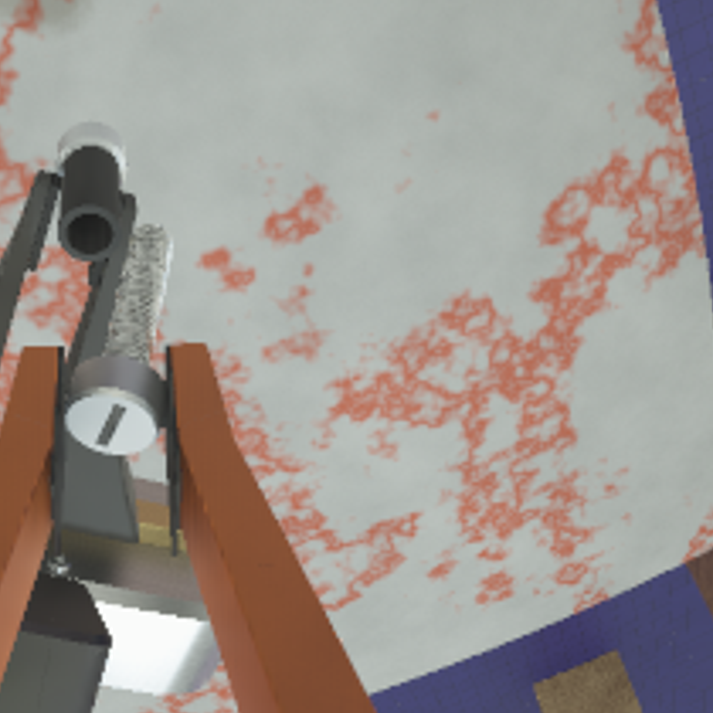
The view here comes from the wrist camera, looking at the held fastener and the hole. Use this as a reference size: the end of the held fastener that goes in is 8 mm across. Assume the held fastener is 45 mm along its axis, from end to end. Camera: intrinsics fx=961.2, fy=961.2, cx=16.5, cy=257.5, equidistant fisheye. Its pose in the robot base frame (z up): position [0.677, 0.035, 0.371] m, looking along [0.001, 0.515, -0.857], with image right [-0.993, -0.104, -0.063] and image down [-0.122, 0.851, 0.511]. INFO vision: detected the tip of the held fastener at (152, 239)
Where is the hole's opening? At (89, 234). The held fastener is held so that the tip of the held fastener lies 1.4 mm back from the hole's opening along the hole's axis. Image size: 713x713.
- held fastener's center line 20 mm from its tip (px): (136, 314)
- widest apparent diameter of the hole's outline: 47 px
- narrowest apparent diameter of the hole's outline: 41 px
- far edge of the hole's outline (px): (90, 254)
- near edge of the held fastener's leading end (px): (151, 223)
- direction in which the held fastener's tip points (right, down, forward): [0.24, -0.64, 0.73]
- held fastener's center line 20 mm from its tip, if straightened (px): (157, 299)
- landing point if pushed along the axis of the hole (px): (152, 236)
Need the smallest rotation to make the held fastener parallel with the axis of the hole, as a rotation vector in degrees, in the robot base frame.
[11, -9, 0]
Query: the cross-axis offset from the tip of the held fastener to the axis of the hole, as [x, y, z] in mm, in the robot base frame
[11.4, 1.3, -0.2]
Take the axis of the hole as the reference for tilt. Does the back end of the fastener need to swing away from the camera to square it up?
No
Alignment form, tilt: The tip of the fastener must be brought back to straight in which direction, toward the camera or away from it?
The tip must be brought back 9° away from the camera.
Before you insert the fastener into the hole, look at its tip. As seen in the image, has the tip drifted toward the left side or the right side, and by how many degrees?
The right side, 10 degrees
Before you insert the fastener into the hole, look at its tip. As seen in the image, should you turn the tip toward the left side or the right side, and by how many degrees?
The left side, 10 degrees
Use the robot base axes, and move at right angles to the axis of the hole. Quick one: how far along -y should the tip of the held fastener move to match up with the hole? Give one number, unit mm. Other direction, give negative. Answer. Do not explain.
-1
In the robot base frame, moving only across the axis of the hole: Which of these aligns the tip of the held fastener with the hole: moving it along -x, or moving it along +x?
+x
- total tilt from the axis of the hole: 14°
